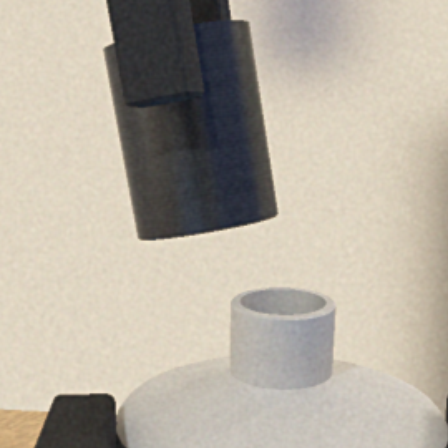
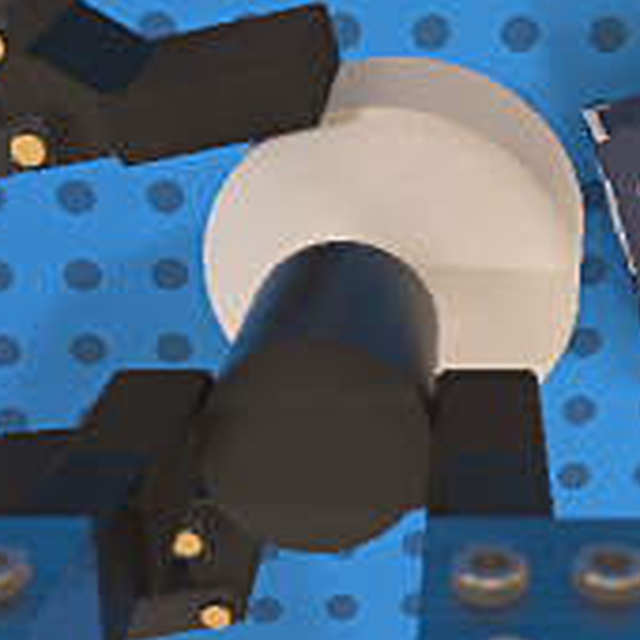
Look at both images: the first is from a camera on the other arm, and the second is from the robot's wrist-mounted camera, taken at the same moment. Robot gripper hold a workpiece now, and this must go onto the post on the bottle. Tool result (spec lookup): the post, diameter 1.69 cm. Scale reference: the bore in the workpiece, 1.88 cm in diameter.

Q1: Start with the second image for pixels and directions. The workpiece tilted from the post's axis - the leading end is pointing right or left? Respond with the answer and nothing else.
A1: left
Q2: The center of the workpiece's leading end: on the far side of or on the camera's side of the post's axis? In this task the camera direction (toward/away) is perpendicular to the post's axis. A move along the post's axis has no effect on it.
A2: camera's side
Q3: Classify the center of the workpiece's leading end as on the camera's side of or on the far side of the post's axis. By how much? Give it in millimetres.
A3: camera's side, 11.9 mm
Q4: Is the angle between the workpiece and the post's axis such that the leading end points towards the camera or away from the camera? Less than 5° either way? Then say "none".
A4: away
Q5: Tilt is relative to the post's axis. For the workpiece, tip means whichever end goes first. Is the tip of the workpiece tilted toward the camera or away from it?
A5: away
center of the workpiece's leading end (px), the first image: [207, 227]
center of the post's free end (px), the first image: [282, 301]
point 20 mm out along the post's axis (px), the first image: [286, 176]
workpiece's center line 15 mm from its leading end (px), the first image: [191, 131]
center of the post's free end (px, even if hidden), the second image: [362, 362]
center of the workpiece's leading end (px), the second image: [344, 330]
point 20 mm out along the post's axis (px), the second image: [329, 461]
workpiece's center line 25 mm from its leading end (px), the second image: [319, 427]
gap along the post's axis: 11.4 mm
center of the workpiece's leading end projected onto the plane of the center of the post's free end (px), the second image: [362, 280]
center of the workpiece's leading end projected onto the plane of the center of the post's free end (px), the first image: [207, 296]
